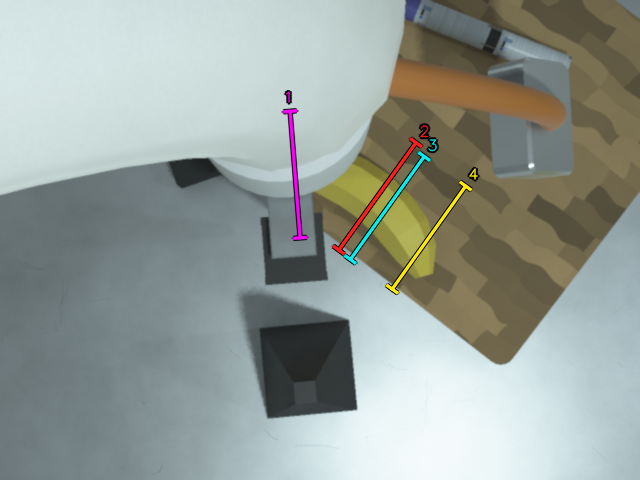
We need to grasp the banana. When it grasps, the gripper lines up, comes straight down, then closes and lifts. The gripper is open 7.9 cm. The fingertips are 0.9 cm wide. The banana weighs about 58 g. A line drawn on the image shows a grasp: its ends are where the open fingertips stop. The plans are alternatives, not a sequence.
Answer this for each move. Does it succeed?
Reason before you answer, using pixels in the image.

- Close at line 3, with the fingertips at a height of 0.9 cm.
Open fingertips: [350, 259] and [424, 156]
Way in: clear.
The fingers overlap it by 1.9 cm from their tips.
Width at the pads: 3.3 cm
Once gripped, the pads press on it about 10° from head-on.
Weight: about 58 g
Center of mass: [369, 201], 1.3 cm horizontally from the middle of where it's gripped
The pads can hold that.
Answer: Yes

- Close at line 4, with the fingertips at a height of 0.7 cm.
Open fingertips: [392, 289] and [465, 186]
Way in: clear.
The fingers overlap it by 1.8 cm from their tips.
Width at the pads: 2.8 cm
Once gripped, the pads press on it about 15° from head-on.
Weight: about 58 g
Center of mass: [369, 201], 4.4 cm horizontally from the middle of where it's gripped
The pads can hold that.
Answer: Yes
